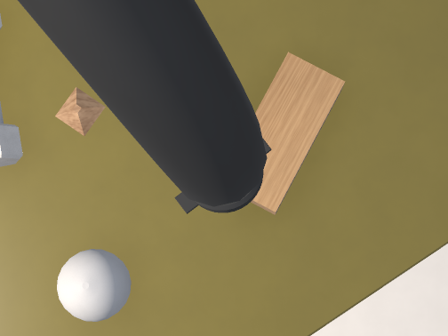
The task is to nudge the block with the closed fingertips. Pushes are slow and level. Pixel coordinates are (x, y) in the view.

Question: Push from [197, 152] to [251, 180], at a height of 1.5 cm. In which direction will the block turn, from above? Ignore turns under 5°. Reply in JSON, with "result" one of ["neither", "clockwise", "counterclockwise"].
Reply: {"result": "counterclockwise"}
